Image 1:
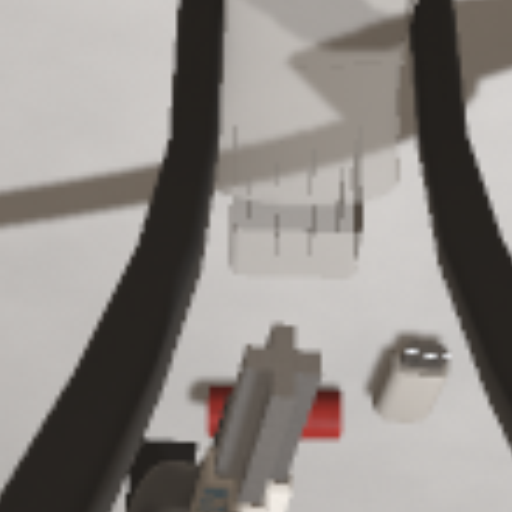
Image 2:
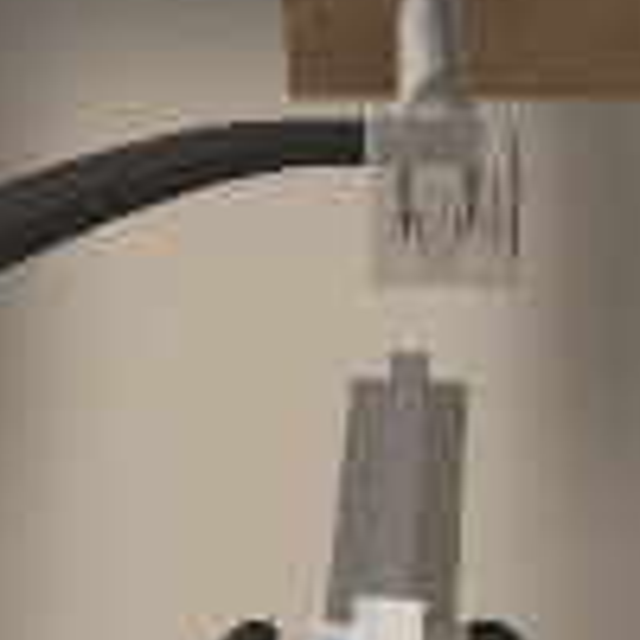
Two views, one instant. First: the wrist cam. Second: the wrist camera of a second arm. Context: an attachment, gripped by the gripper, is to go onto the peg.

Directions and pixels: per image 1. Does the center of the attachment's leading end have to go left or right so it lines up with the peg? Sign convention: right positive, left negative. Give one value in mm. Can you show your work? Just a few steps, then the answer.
Leading end at [292, 221], peg at [284, 360]
Gap along the axis ≈ 23.9 mm
Pushed straight on, it lands at [256, 344]
Its miss has a component of 31.2 px left
Scale that way ≈ 8.61 px/mm
Offset = 31.2 / 8.61 = 3.6 mm
Final answer: +3.6

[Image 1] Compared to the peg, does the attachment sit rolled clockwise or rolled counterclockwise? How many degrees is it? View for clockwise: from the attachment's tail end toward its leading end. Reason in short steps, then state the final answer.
Across its leading end, its midline runs from [230, 219] to [353, 223]
Matched to the peg, that would run from [230, 219] to [353, 223]
So it's rolled about 0°
Final answer: 0 degrees

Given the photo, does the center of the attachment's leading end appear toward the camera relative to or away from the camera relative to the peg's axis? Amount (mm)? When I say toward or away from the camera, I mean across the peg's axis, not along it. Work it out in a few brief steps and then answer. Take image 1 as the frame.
Image 1: leading end at [292, 221], peg at [284, 360]
Image 2: leading end at [443, 228], peg at [409, 393]
Let g be the gap along the axis, d the offset away from image 1's camera, and s the offset to the right in image 1
s ≈ -3.6 mm
In image 1 it looks 13.3 mm out along the axis: 0.53 g + 0.85 d + 0.02 s = 13.3
In image 2 it looks 1.8 mm across the axis (right is positive): 0.95 d - 0.31 s = 1.8
Solving: g = 24.1 mm, d = 0.7 mm
Final answer: Away, 0.7 mm

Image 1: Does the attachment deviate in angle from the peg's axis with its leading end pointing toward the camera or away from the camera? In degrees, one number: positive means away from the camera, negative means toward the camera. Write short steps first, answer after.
If it were straight, the attachment would be seen about 37° from end-on
It's seen about 31° from end-on
Its tail end leans 37 - 31 = 6° toward the camera, so its leading end points away from the camera
Final answer: +6

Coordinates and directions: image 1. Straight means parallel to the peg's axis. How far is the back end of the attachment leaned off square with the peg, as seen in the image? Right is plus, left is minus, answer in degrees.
-5°

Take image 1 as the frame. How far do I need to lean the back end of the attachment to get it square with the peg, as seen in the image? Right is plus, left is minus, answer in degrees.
5°
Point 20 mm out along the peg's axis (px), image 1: [315, 259]
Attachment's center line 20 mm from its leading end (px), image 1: [305, 111]
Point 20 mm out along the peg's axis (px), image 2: [422, 227]
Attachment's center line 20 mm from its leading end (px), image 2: [435, 112]
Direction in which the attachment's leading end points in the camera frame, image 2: [0.01, 0.57, -0.82]
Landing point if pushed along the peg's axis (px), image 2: [430, 423]
